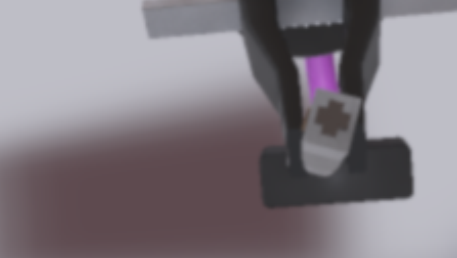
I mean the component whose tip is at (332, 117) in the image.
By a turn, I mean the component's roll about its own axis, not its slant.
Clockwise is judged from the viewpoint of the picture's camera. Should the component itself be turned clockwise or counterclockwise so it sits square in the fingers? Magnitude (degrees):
19° counterclockwise
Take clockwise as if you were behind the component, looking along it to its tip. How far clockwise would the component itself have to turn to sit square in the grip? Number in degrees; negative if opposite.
19
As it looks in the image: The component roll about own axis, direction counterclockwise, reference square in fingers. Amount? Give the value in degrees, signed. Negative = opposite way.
-19
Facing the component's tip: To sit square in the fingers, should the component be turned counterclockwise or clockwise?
counterclockwise
